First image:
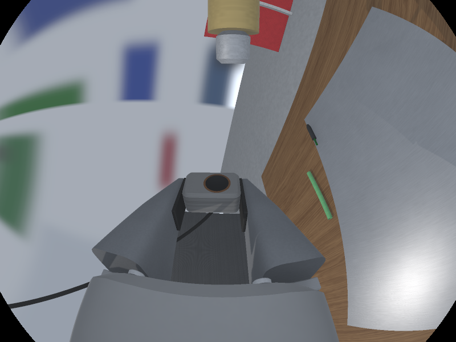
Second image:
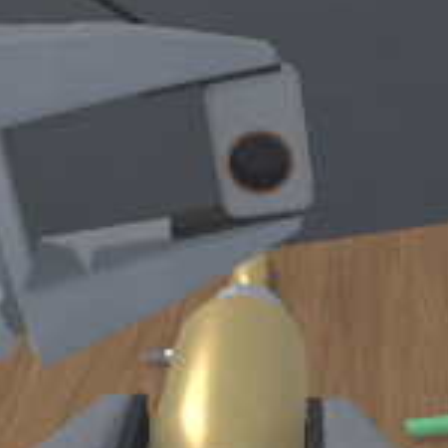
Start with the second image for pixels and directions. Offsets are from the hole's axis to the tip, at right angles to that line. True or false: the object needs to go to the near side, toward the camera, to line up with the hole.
True

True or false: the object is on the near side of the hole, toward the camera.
False

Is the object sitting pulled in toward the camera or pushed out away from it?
Pushed out away from the camera, 7.0 mm.

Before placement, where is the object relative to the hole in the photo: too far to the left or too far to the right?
It's too far to the right.

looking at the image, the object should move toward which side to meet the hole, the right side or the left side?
the left side

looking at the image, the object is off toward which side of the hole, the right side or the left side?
the right side
